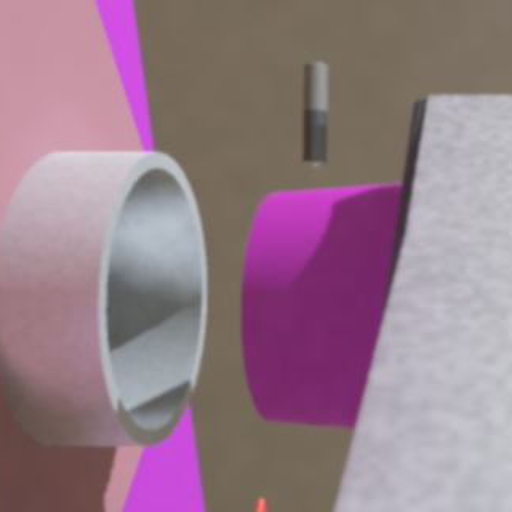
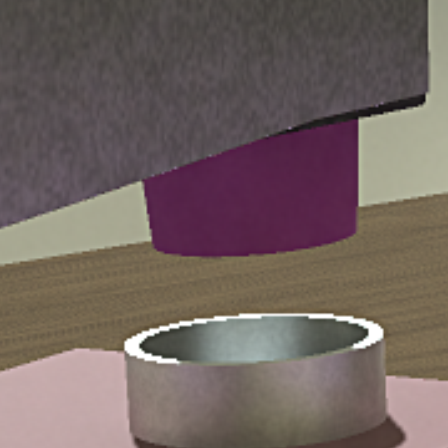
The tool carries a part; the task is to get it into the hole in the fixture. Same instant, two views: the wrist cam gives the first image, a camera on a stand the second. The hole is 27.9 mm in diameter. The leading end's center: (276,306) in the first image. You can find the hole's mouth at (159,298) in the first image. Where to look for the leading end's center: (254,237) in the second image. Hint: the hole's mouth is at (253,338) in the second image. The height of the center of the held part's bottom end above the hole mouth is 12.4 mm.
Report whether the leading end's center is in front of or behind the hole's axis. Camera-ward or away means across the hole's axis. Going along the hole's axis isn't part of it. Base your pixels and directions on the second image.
In front
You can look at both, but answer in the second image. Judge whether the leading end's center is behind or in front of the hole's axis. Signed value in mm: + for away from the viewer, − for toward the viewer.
-1
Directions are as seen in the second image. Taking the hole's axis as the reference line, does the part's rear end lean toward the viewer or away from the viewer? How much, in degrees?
0°
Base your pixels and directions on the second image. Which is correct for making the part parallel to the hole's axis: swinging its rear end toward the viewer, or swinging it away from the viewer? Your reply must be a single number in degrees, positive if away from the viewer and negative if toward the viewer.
0
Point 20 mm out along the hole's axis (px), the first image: (345,298)
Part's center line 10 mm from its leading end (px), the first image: (368,306)
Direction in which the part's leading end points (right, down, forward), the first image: [-1.00, 0.00, 0.04]
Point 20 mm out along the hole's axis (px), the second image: (245,173)
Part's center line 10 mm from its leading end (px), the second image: (248,154)
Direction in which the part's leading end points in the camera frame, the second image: [0.09, 0.96, 0.27]
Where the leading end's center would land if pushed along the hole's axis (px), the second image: (260,339)
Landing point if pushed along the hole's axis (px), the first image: (161,306)
